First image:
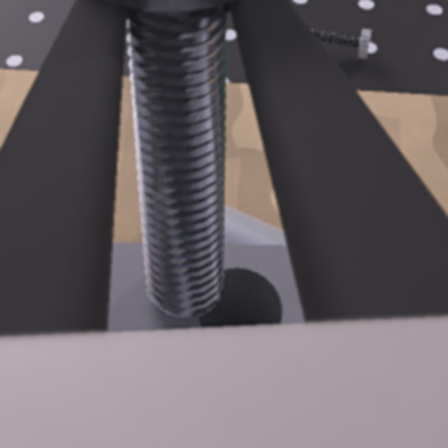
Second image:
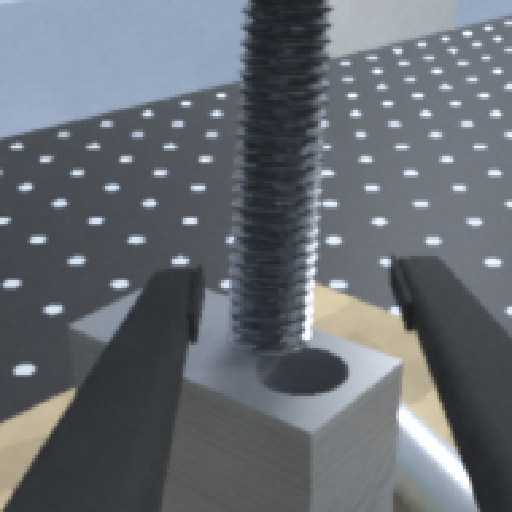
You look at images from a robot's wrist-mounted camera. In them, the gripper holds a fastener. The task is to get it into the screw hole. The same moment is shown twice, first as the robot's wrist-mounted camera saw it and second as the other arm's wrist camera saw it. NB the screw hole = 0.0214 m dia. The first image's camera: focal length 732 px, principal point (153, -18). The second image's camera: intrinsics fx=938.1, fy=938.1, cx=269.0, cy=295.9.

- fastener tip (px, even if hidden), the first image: (185, 285)
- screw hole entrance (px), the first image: (239, 306)
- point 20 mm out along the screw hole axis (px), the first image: (240, 261)
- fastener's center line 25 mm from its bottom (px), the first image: (182, 218)
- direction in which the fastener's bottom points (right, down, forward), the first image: [0.04, 0.85, 0.52]
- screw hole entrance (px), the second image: (301, 370)
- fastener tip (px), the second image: (267, 340)
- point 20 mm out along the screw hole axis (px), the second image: (302, 291)
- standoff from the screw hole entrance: 1 mm
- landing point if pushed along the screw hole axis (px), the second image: (267, 343)
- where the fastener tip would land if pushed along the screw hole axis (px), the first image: (185, 288)

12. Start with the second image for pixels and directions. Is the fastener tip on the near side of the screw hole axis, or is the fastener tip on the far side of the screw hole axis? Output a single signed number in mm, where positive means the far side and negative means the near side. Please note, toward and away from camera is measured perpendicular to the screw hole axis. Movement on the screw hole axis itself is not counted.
12

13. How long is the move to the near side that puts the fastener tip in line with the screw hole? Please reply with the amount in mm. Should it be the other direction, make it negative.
12

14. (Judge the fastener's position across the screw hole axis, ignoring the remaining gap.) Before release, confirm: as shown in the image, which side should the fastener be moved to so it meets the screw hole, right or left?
Right

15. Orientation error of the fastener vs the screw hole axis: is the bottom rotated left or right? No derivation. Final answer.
left

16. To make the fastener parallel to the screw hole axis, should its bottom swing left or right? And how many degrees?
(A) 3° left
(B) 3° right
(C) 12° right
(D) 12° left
B

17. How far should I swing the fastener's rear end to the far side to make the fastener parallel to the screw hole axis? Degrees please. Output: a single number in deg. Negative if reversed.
-4

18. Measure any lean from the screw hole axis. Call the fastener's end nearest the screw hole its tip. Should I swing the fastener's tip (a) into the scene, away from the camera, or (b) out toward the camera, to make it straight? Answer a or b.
a
